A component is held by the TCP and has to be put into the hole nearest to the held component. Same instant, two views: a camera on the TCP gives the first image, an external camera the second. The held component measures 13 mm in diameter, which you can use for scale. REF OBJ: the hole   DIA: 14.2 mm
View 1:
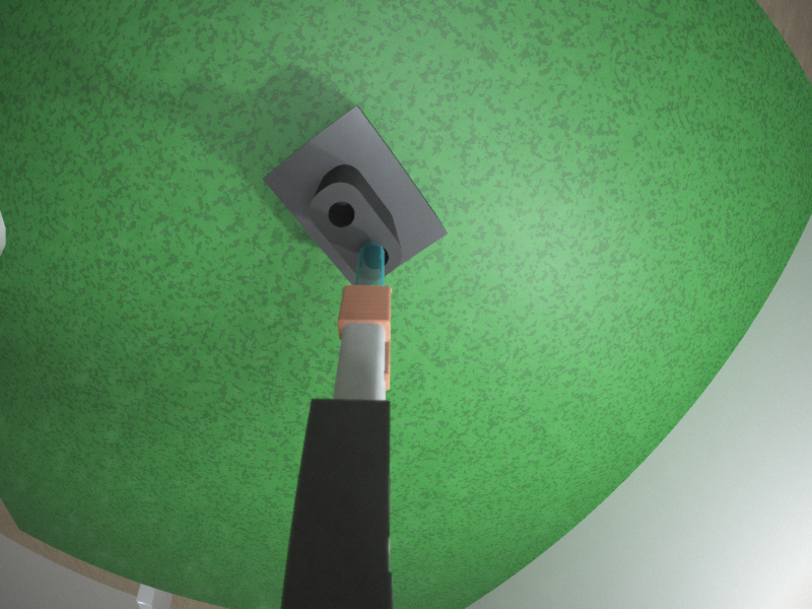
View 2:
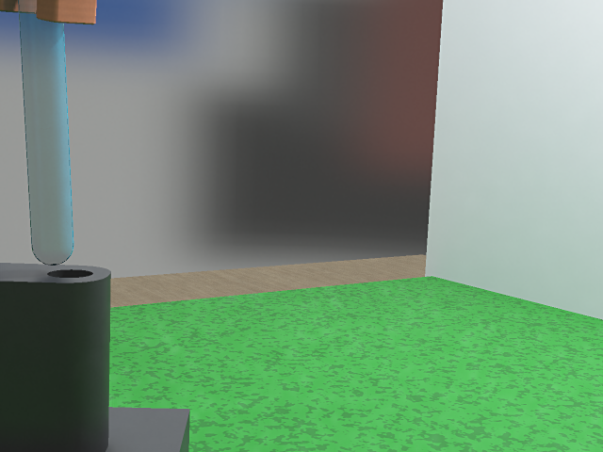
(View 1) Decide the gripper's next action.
Tilt the component's rear end 3° to the right, pivoting on its tip. Move the component 1.5 mm to the right and 5.7 mm away from the viewer. Then guide it straight in.
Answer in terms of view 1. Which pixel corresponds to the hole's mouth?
(375, 257)
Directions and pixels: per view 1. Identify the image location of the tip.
(372, 249)
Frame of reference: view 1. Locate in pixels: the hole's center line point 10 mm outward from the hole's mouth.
(376, 264)
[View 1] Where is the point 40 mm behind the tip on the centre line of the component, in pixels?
(369, 281)
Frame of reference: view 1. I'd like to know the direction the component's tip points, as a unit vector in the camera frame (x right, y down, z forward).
[-0.05, -0.48, 0.88]
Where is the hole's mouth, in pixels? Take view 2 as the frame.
(70, 273)
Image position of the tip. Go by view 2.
(53, 264)
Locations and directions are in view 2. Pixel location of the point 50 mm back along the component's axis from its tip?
(45, 107)
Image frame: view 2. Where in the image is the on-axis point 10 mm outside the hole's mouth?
(70, 242)
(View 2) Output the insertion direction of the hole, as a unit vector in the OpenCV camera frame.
[-0.04, 0.99, 0.13]
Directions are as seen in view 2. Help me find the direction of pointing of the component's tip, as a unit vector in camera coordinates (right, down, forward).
[0.00, 0.99, 0.17]
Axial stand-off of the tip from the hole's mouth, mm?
2.4 mm
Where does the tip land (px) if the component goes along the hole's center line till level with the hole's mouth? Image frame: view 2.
(53, 272)
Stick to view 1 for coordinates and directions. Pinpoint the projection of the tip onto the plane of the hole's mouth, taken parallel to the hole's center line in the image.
(372, 248)
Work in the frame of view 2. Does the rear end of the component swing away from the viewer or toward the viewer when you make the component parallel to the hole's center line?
away
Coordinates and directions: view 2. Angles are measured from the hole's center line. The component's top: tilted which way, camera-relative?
Toward the camera.
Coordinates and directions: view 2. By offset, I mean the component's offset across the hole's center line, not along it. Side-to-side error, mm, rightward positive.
-5.1 mm
